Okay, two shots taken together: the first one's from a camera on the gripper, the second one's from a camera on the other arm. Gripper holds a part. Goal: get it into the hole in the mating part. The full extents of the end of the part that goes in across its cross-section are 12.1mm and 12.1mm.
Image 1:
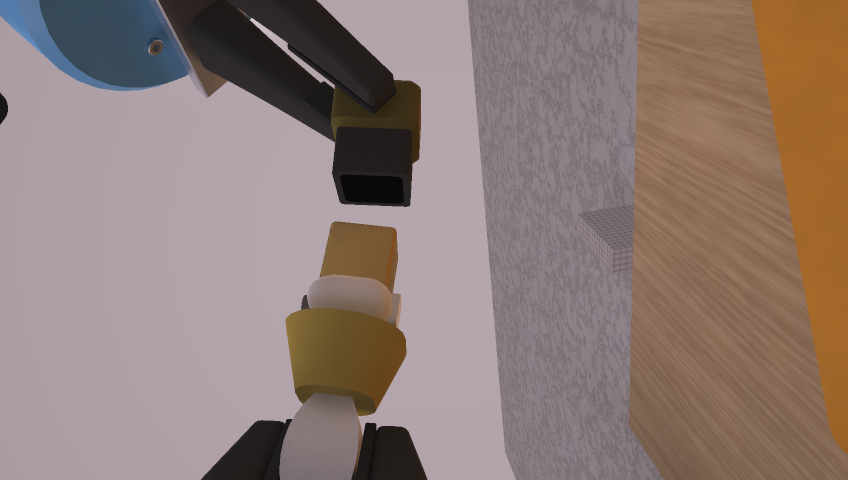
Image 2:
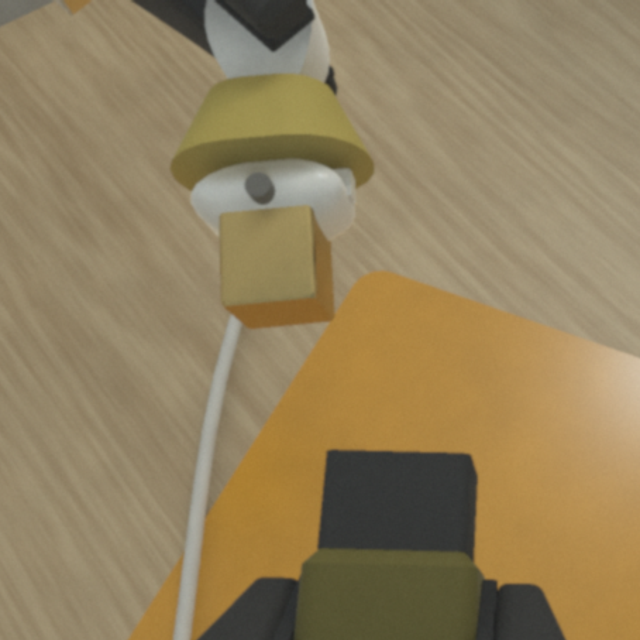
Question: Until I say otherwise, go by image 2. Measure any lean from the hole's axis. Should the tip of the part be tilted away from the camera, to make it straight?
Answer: No

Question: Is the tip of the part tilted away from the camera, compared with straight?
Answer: Yes

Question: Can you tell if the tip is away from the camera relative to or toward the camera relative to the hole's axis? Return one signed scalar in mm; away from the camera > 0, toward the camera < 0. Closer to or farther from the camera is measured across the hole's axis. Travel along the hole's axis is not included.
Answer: +5.3

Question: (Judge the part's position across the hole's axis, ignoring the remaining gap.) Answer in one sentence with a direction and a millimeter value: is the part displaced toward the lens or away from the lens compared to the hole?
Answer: It is displaced 5.3 mm away from the lens.

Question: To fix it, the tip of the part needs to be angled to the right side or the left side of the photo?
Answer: It needs to be angled to the left side.

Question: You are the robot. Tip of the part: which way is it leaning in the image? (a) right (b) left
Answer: a

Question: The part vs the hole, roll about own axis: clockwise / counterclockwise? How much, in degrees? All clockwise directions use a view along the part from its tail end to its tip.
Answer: 0.0°
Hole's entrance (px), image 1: [372, 189]
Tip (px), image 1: [366, 239]
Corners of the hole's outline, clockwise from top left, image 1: [338, 174], [402, 176], [404, 204], [345, 201]
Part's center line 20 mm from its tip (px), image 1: [347, 339]
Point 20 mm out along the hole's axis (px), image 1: [366, 273]
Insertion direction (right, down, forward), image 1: [0.04, -0.92, 0.38]
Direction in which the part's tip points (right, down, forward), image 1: [0.12, -0.86, 0.49]
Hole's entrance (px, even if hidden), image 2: [406, 464]
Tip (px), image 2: [280, 314]
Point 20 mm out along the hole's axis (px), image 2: [417, 311]
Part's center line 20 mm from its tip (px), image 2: [275, 172]
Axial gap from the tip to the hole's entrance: 19.6 mm
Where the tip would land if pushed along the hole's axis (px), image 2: [263, 462]
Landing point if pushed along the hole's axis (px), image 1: [373, 149]
